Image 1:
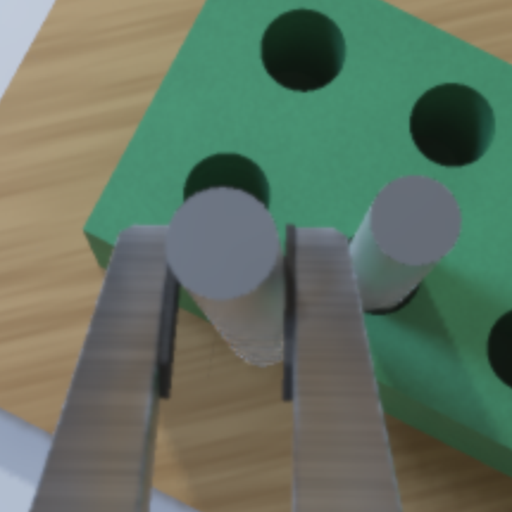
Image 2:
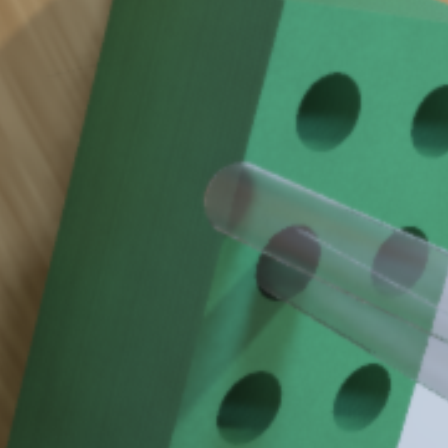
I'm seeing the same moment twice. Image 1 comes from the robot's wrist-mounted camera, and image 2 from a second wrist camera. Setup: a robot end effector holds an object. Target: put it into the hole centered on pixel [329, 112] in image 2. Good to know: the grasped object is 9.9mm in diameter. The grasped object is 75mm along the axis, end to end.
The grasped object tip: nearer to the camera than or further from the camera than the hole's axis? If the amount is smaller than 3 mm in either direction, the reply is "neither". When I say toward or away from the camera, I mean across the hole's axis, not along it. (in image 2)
nearer
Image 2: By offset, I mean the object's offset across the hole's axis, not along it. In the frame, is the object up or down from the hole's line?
It's down from the line in the frame.
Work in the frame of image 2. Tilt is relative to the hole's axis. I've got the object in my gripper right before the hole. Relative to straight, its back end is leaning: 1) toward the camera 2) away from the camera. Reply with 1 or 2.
1
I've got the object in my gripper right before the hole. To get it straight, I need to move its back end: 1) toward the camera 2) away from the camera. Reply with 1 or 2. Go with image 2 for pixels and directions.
2
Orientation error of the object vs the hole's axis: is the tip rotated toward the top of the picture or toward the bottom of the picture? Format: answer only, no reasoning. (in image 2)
down
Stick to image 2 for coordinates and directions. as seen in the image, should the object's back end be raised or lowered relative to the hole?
it should be lowered.
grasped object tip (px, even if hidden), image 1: [263, 328]
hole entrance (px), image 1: [226, 195]
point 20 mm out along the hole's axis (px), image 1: [228, 165]
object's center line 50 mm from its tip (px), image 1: [239, 279]
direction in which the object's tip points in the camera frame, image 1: [0.06, 0.16, 0.99]
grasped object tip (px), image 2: [232, 196]
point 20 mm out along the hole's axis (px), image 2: [427, 161]
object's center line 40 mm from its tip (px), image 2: [432, 289]
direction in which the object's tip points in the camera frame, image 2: [-0.72, -0.29, 0.63]
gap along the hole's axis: 0.5 mm
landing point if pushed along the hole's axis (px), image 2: [229, 194]
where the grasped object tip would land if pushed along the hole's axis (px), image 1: [263, 329]
